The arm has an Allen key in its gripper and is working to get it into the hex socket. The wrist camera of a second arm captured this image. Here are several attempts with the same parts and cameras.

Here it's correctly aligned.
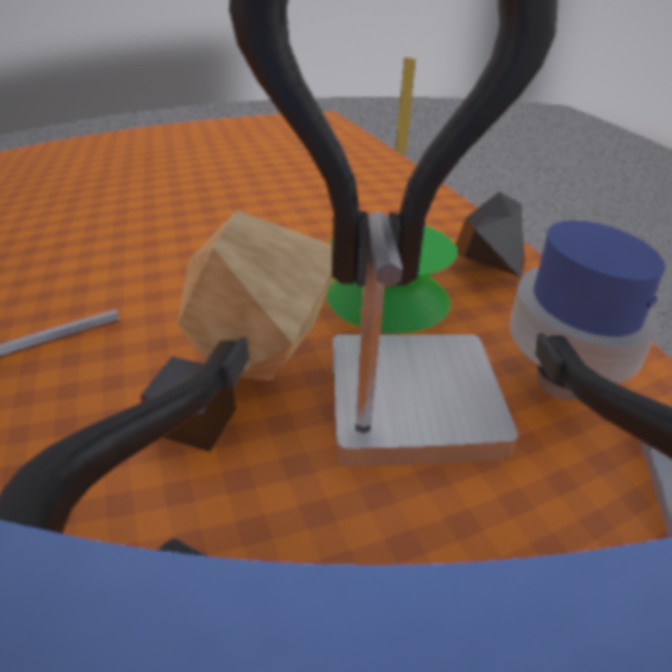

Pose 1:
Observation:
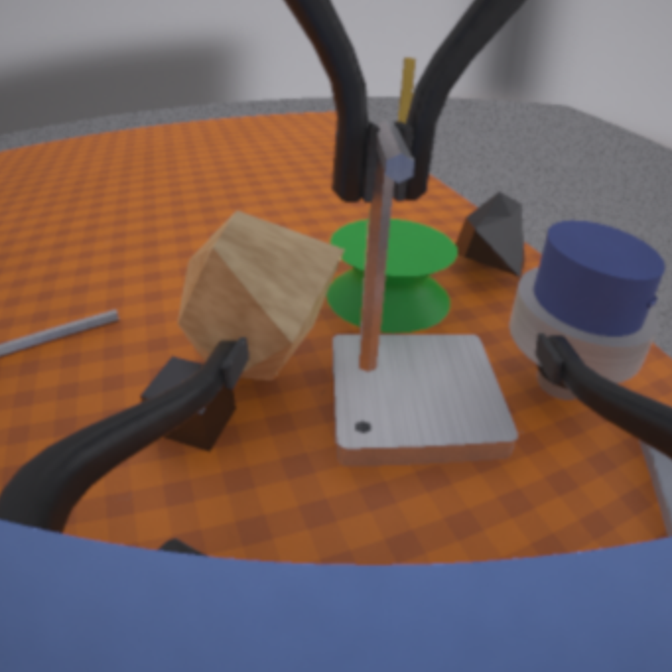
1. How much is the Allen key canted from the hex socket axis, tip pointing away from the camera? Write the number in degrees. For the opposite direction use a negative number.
0
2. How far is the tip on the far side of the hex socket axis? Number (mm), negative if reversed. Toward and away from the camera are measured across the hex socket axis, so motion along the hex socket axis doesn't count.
0.0
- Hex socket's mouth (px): (363, 427)

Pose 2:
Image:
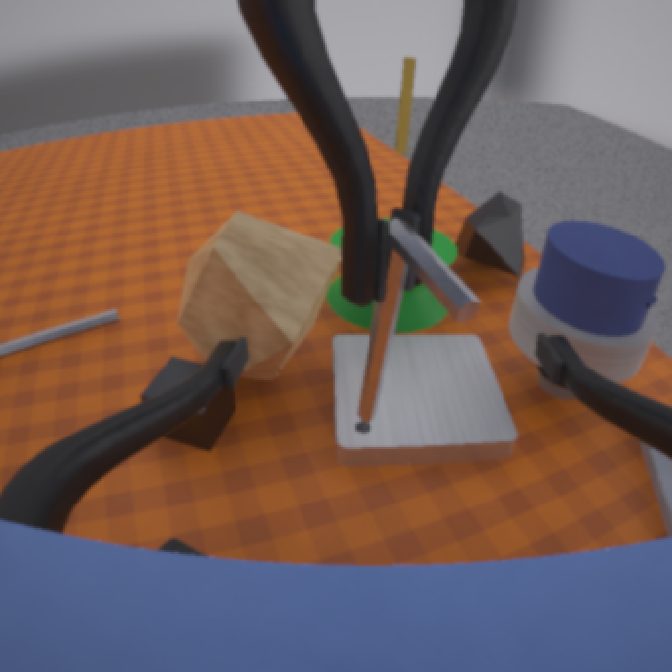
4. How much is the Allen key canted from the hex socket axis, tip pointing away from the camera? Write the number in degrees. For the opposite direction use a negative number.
11
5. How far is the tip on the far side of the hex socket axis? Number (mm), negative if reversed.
-4.6
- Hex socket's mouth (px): (363, 427)

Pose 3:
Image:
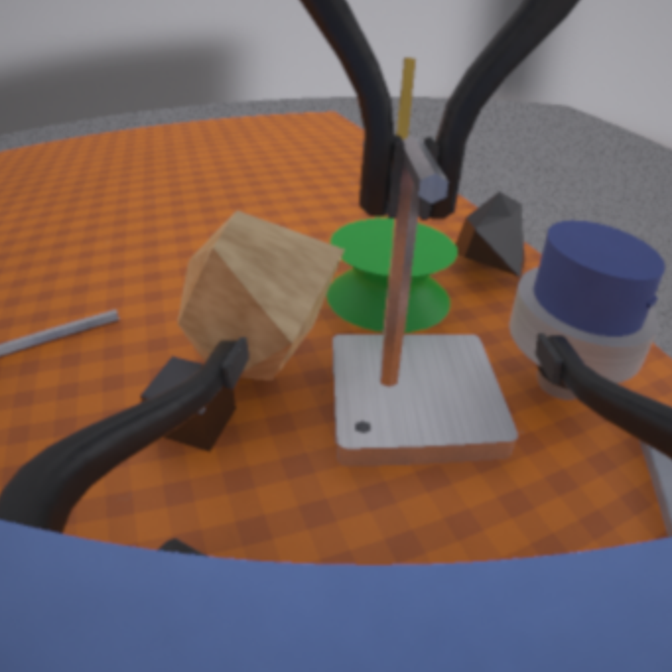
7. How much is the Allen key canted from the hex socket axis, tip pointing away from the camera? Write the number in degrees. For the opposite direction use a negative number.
0
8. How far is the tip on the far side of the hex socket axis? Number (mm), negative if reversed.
-3.0
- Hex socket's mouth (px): (363, 427)

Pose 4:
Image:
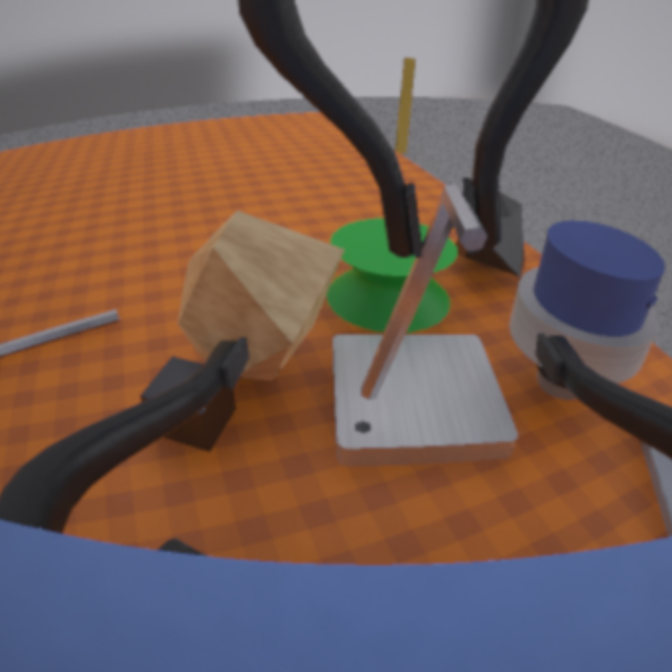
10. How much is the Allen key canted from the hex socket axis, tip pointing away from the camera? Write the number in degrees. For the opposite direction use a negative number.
-2
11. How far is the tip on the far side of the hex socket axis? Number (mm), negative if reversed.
2.2
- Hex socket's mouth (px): (363, 427)

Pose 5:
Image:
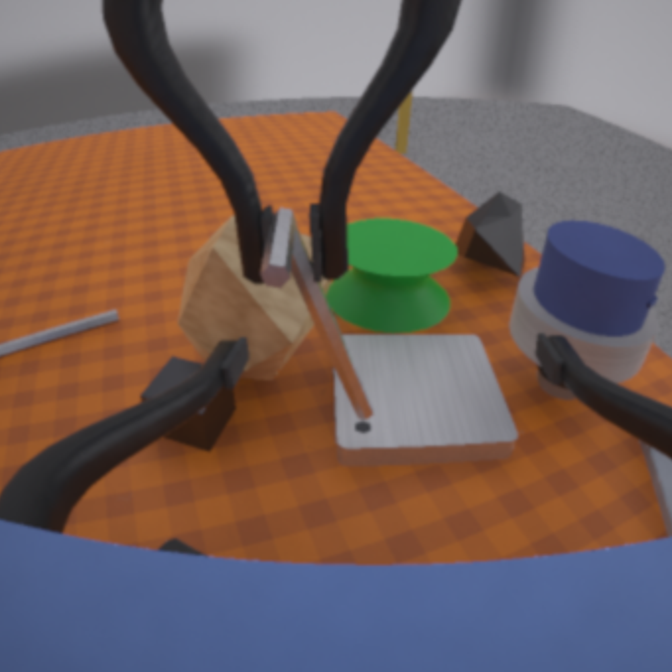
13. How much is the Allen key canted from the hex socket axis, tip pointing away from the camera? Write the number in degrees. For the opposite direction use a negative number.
4
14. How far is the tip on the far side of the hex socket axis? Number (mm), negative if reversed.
-2.9
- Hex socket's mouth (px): (363, 427)

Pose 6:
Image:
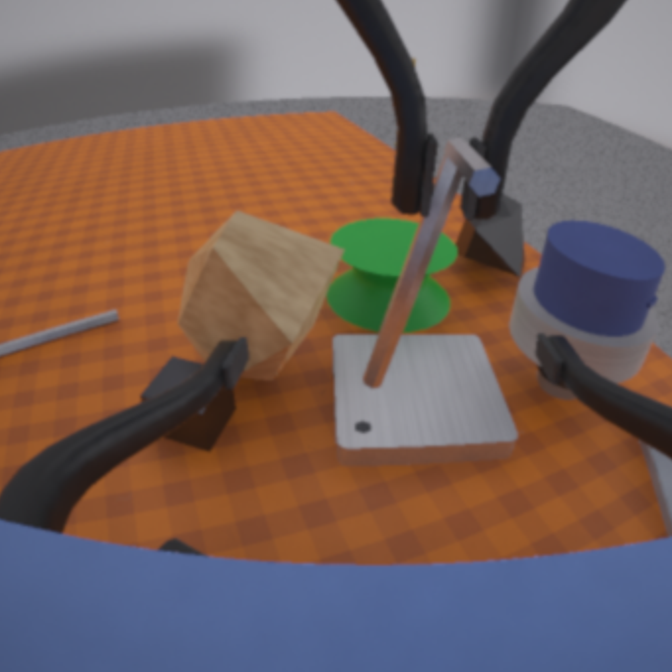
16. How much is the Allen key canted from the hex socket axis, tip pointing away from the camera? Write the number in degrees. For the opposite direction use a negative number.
-5
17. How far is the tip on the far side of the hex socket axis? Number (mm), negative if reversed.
-7.0
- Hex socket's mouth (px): (363, 427)

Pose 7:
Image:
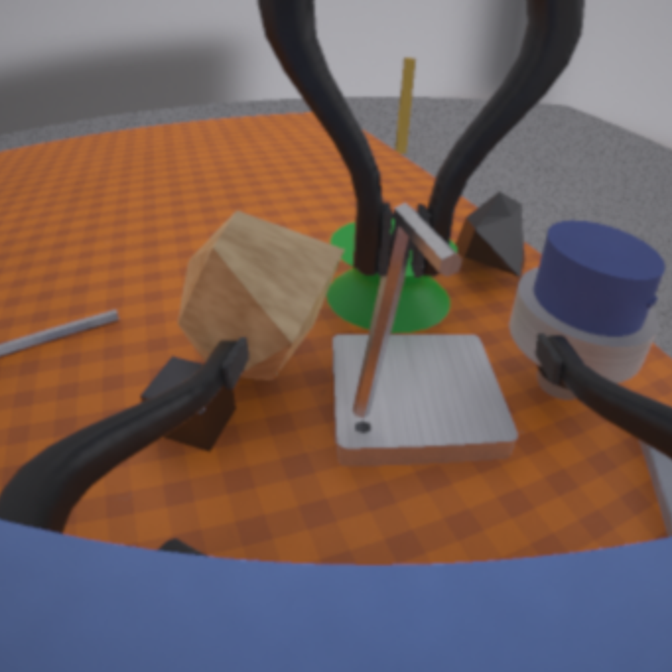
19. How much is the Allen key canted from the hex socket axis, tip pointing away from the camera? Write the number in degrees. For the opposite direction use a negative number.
-1
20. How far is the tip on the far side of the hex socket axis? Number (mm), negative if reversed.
1.5
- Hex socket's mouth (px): (363, 427)
